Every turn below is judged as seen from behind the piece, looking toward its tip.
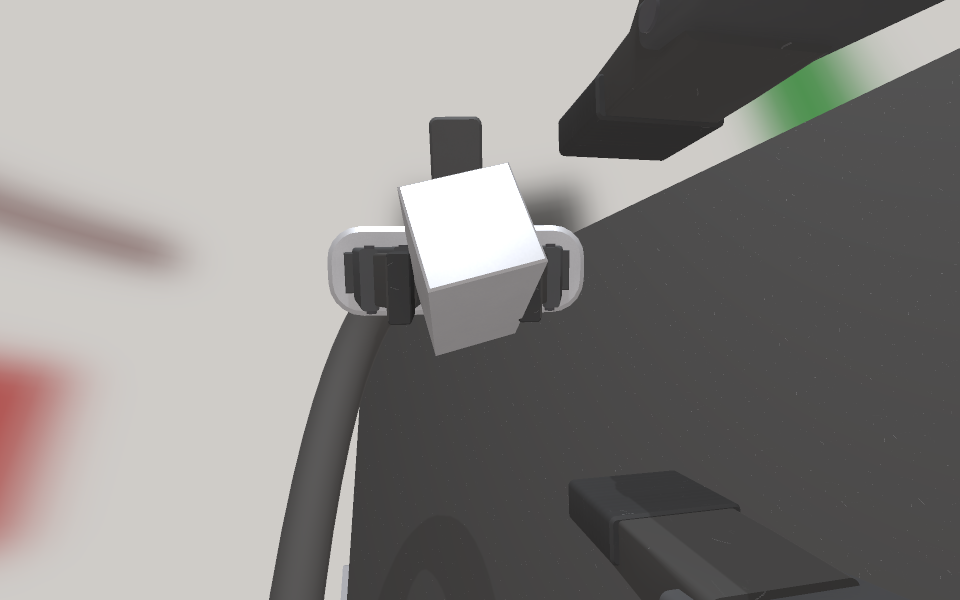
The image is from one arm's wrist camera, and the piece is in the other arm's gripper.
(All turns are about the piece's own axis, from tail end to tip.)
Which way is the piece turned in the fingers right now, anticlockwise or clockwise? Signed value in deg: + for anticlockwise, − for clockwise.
-15
